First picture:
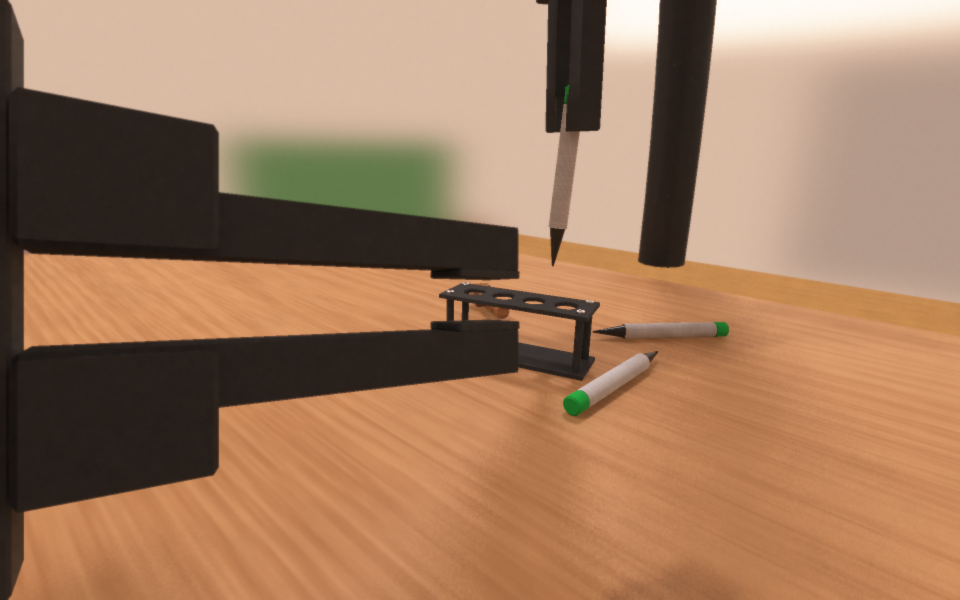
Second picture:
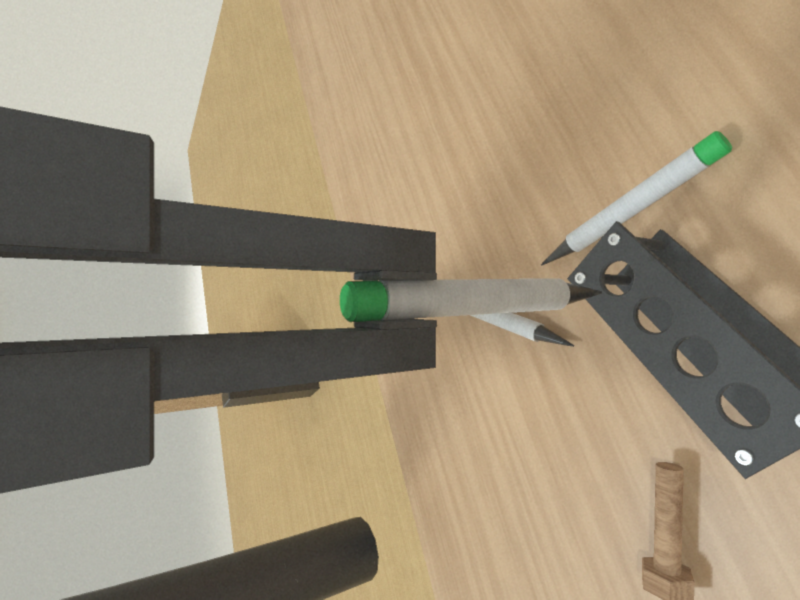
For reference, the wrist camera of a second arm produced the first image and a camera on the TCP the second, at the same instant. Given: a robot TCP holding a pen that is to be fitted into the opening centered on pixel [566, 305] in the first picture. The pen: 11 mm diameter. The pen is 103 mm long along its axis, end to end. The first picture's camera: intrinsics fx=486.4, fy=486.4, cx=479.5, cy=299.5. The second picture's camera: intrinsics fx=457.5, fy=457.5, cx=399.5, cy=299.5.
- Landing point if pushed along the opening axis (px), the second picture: (634, 293)
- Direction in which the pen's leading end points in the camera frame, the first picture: [-0.09, 0.97, 0.23]
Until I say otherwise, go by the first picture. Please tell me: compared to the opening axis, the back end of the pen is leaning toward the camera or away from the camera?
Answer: Away
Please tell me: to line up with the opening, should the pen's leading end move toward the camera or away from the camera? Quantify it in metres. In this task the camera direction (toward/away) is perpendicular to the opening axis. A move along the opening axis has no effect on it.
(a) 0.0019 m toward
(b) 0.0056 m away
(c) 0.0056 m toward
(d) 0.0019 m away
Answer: a
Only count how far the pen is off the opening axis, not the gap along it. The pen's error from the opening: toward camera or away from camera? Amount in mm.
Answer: Away from camera, 1.9 mm.
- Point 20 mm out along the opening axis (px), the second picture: (588, 276)
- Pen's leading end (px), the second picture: (600, 292)
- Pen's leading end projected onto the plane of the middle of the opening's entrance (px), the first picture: (550, 303)
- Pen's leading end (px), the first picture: (552, 266)
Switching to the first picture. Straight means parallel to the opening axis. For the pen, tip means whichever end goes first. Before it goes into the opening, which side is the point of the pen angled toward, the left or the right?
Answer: It's angled toward the left.
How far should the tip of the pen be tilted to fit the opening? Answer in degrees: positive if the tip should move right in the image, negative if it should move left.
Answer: +3.6°
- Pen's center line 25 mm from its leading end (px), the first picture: (558, 225)
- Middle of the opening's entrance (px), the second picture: (616, 277)
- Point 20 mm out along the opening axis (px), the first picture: (568, 273)
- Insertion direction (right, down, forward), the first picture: [-0.02, 0.96, 0.30]
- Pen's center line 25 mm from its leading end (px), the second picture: (553, 294)
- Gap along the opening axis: 0.0238 m
